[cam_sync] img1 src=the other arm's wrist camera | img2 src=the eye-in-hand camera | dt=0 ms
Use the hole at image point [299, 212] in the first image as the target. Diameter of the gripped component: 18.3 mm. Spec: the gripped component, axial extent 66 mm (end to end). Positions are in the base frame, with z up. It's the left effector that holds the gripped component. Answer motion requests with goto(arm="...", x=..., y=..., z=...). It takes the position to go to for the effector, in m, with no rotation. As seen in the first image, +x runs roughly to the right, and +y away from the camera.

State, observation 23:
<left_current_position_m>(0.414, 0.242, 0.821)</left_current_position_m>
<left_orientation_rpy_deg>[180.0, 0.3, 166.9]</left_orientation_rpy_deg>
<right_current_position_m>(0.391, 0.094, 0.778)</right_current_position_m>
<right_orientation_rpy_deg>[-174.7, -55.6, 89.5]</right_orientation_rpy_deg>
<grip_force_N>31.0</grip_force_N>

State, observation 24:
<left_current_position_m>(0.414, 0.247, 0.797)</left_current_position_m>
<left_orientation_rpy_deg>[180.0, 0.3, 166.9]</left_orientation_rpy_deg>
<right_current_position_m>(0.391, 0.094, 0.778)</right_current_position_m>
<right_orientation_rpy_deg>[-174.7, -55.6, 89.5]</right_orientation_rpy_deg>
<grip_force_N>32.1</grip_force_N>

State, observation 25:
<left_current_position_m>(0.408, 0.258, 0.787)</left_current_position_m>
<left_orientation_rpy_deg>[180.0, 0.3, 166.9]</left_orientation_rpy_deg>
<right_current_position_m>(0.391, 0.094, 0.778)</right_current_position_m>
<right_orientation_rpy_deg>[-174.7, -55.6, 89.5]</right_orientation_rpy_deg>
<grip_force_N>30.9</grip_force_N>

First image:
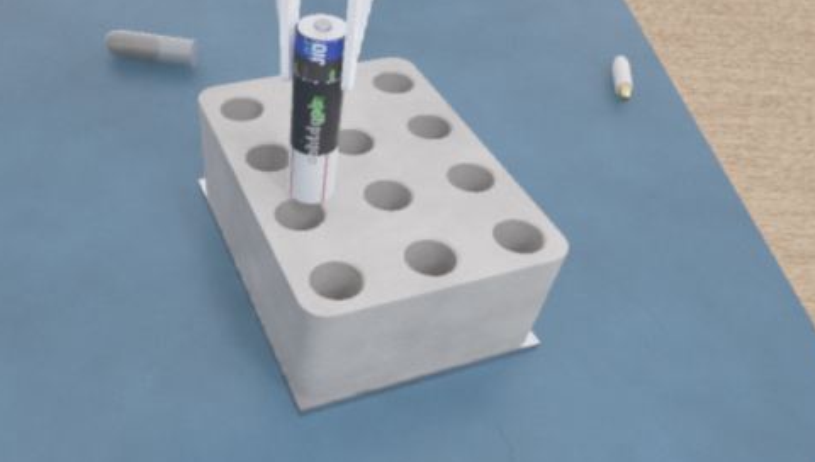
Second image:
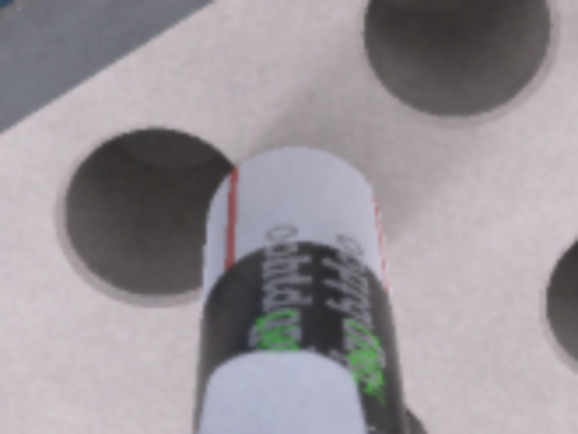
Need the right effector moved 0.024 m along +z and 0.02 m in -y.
goto(arm="right", x=0.391, y=0.074, z=0.802)
